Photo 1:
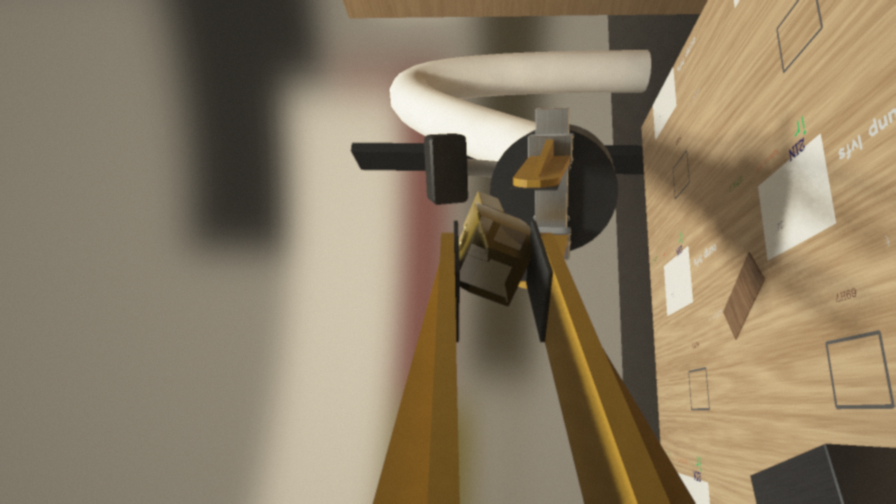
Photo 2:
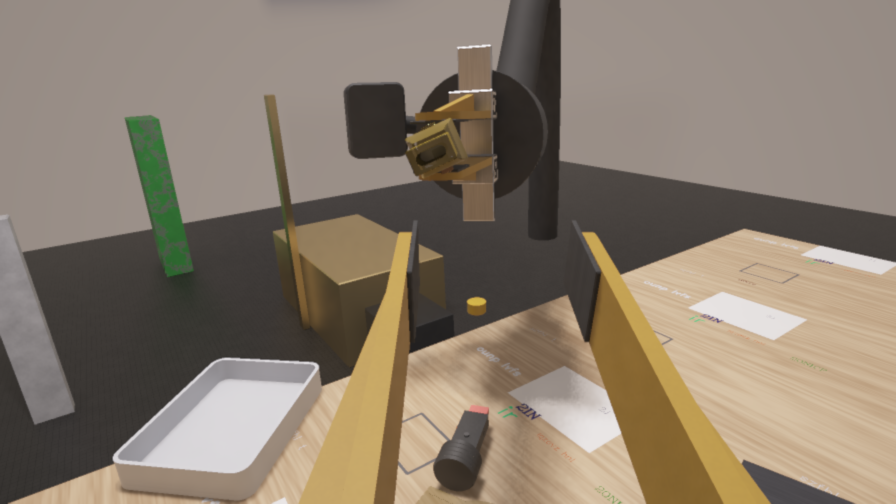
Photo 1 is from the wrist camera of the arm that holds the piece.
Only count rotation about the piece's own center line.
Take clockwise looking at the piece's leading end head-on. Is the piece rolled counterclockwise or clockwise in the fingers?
counterclockwise
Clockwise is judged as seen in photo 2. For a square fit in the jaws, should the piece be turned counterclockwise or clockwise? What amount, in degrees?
22° clockwise
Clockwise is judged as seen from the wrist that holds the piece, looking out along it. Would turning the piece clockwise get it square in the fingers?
no
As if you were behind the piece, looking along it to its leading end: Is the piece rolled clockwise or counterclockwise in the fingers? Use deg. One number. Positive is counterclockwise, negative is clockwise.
-22
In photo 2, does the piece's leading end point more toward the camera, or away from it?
toward
